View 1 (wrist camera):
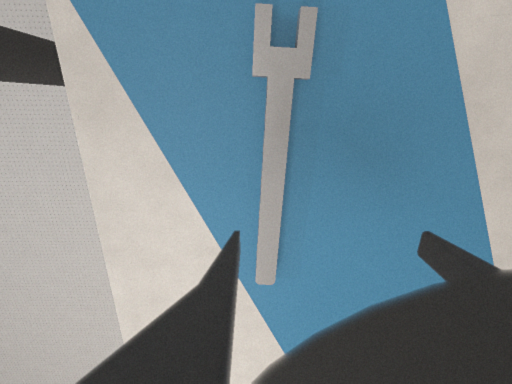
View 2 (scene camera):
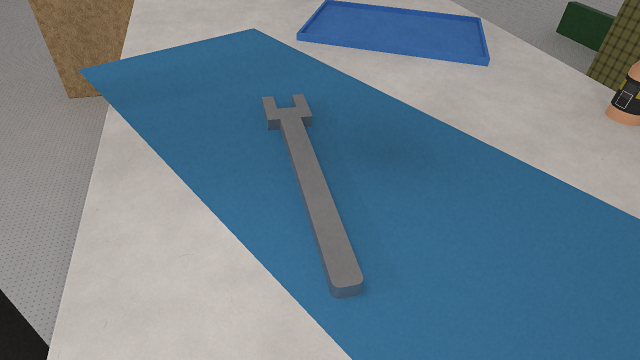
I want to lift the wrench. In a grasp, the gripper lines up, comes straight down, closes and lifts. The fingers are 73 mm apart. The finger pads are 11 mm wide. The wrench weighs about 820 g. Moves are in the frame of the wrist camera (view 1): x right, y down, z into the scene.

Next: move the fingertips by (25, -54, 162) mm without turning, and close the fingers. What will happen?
A finger hits the wrench on the way in.

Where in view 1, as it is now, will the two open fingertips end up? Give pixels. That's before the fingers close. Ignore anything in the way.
(274, 159) and (344, 159)

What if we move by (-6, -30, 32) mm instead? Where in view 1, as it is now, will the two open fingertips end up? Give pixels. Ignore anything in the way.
(233, 173) and (370, 174)
